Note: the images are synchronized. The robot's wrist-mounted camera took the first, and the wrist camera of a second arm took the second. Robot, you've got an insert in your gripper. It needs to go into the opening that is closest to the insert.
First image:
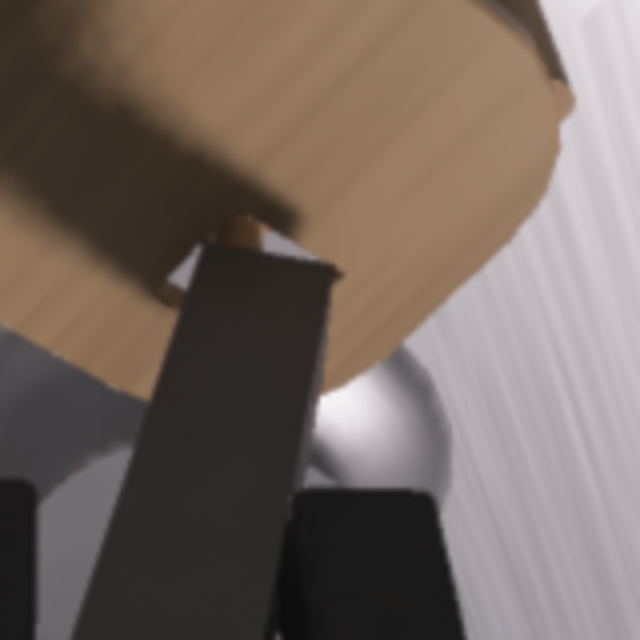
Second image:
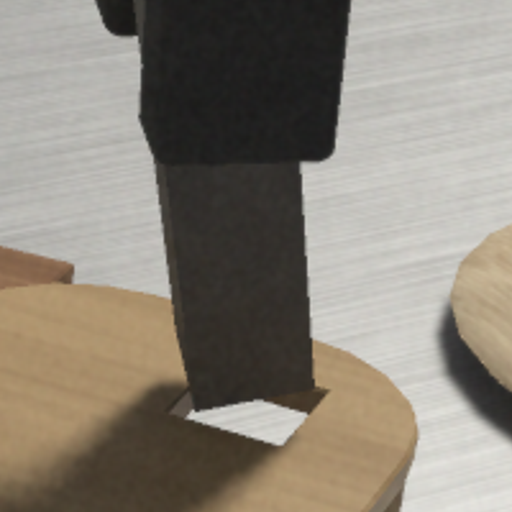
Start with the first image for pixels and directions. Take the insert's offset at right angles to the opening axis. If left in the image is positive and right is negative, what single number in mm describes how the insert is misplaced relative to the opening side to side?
-1.0 mm
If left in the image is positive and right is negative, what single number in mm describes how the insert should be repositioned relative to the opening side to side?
+1.0 mm
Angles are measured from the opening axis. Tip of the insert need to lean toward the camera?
Yes
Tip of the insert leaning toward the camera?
No
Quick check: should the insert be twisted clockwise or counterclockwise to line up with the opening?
clockwise
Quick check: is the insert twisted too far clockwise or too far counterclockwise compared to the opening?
counterclockwise
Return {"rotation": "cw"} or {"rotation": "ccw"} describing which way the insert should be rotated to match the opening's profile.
{"rotation": "cw"}
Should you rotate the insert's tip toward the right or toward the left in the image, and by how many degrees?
Toward the left, 11°
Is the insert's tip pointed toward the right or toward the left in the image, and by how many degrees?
Toward the right, 11°
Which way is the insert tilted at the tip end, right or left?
Right
